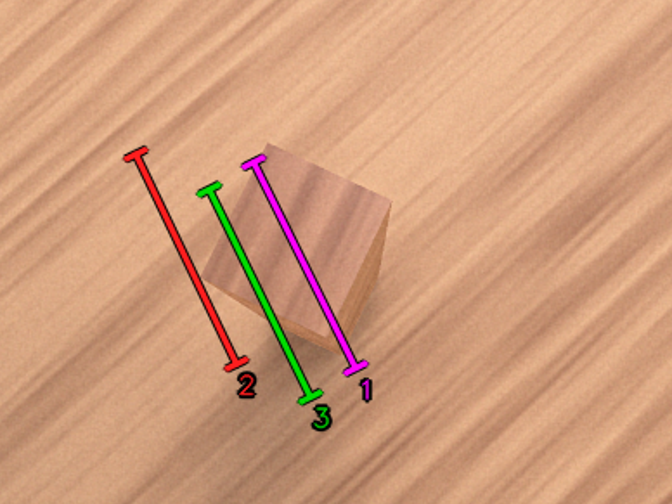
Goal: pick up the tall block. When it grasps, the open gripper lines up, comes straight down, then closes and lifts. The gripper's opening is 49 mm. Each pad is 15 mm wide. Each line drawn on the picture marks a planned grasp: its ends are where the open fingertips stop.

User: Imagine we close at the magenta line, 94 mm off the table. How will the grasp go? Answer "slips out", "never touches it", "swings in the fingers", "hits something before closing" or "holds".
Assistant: holds
